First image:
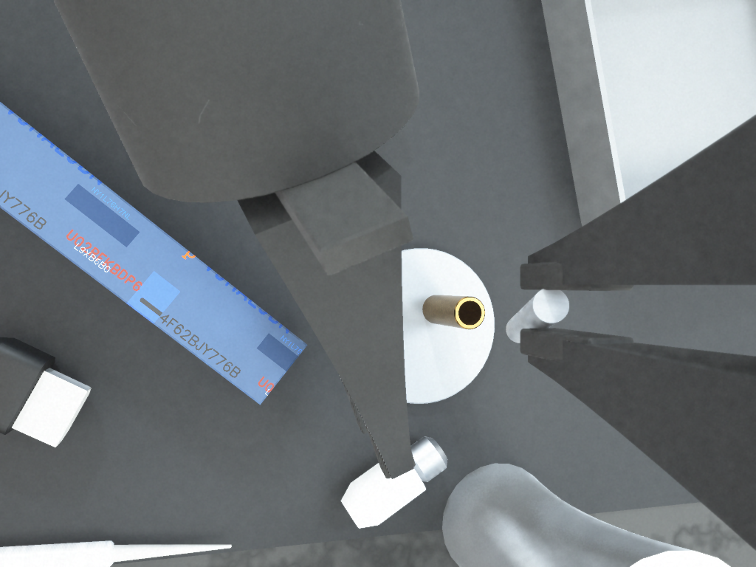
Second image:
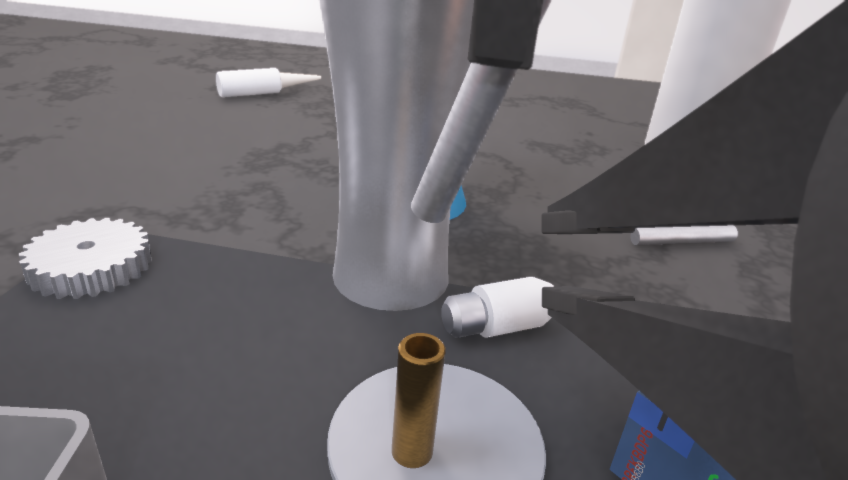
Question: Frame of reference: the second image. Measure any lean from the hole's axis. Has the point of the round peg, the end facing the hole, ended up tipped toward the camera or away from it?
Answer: Away from it
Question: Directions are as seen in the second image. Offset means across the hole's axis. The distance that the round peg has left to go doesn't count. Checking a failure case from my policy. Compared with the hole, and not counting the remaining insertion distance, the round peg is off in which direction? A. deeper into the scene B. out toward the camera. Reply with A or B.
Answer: A
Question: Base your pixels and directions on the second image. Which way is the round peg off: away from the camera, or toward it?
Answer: away
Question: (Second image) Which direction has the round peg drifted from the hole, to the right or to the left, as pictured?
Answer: It has drifted to the left.
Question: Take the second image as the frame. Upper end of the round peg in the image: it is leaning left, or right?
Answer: right
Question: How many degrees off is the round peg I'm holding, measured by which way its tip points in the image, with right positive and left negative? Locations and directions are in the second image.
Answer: -15°
